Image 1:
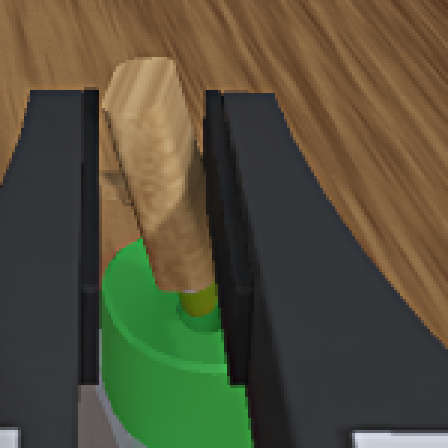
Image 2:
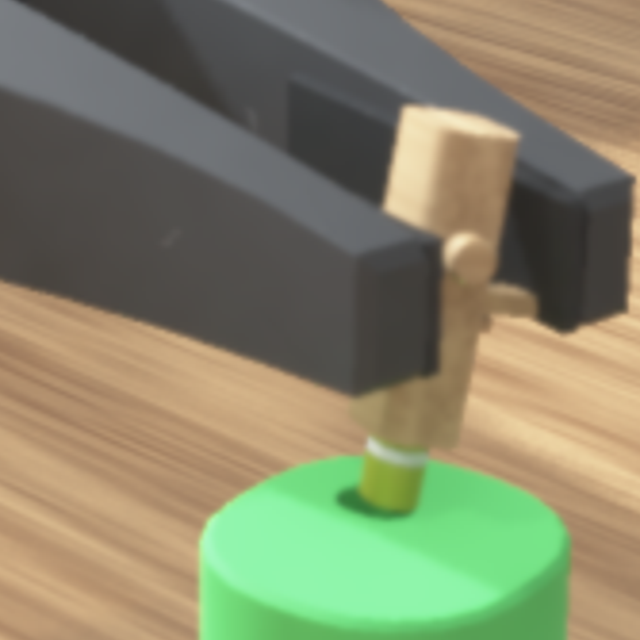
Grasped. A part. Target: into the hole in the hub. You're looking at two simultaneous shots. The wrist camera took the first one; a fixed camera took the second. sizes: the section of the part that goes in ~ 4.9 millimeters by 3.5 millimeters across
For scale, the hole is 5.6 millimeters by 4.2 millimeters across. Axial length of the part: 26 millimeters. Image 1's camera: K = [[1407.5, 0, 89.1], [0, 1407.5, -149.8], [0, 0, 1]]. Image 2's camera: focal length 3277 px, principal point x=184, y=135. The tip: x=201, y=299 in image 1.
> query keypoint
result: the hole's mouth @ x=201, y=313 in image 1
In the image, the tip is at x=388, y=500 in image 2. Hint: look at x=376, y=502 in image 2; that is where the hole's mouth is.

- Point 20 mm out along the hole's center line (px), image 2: x=383, y=225
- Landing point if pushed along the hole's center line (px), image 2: x=387, y=509
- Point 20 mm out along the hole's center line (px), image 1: x=209, y=134
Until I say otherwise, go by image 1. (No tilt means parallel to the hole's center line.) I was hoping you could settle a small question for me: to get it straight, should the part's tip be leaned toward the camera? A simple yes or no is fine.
Yes
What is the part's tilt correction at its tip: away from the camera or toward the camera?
The tip needs 6° toward the camera.
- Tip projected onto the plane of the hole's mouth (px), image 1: x=201, y=304
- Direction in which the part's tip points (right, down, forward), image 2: [-0.18, 0.97, 0.15]
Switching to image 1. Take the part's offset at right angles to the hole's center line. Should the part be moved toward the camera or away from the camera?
toward the camera
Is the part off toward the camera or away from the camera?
away from the camera
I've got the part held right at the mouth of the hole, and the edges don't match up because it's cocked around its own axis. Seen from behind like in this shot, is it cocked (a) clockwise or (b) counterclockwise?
a
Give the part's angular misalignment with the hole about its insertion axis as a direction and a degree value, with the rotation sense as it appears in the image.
clockwise 33 deg
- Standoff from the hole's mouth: 0.7 mm
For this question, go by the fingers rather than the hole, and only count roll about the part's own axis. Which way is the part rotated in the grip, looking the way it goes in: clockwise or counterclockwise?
clockwise
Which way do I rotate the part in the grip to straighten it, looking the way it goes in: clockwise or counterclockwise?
counterclockwise
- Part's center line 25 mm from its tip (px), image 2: x=459, y=133
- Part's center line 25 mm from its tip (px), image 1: x=140, y=90
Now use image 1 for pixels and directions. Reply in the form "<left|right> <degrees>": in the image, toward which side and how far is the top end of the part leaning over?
left 15
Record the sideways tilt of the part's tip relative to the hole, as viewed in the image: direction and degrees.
Right, 15°
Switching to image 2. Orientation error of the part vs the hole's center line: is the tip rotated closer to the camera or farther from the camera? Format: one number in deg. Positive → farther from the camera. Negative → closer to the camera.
-13
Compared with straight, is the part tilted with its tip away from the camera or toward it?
It's tilted with its tip toward the camera.
